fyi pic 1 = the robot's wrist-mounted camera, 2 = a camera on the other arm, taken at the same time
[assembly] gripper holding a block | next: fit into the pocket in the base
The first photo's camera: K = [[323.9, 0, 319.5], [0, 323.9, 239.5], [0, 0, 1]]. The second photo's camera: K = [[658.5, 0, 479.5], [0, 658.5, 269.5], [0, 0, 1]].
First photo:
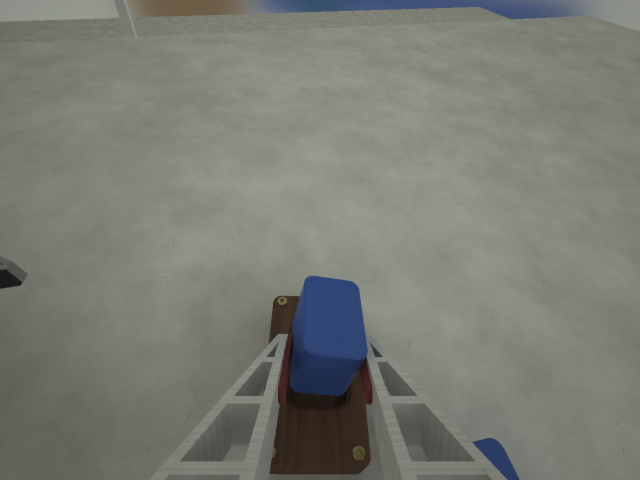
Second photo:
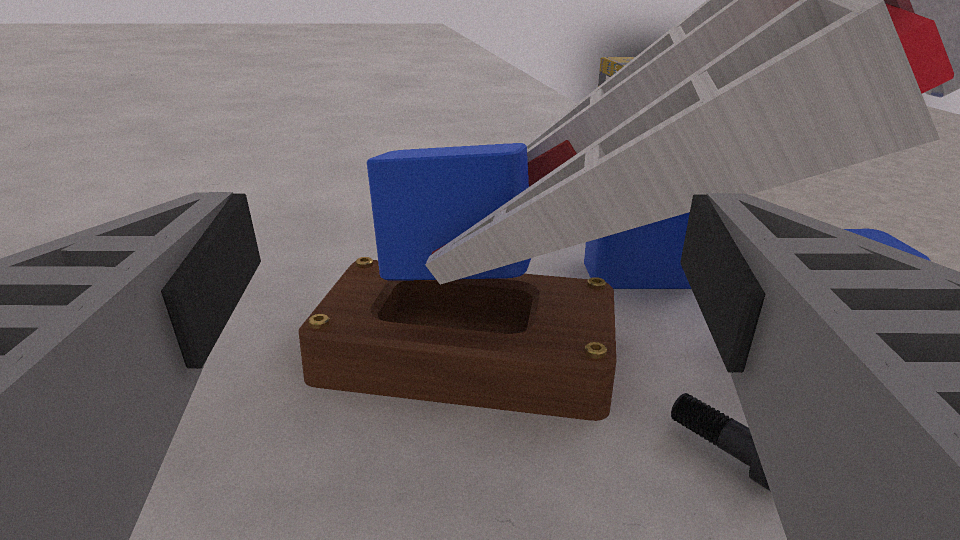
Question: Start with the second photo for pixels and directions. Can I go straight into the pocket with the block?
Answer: Not yet. Tilt the block's rear end 5 degrees to the right and 10 degrees toward the viewer, pivoting on its bottom. Shift the block 0.9 mm away from the viewer. Then push it straight in.

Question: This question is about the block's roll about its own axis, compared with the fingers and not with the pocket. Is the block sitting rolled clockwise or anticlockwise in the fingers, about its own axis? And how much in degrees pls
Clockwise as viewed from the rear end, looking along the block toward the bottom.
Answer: 1 degree anticlockwise

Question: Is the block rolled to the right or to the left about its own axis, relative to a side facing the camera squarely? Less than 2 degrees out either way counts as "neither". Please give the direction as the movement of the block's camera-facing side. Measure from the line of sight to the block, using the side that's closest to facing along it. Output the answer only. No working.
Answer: left
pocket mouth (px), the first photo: (318, 361)
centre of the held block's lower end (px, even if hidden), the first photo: (317, 352)
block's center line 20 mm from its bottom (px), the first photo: (327, 329)
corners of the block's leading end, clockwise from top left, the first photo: (294, 316), (339, 321), (345, 395), (290, 391)
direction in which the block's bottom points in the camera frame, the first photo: [-0.22, 0.74, 0.63]
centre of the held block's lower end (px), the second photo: (458, 266)
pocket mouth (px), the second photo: (457, 299)
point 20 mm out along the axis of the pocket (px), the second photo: (457, 237)
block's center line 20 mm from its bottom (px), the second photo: (452, 197)
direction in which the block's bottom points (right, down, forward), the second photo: [0.07, 0.96, 0.27]
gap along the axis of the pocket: 11.2 mm
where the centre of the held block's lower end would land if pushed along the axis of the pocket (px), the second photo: (458, 301)
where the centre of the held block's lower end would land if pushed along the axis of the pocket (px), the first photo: (316, 361)
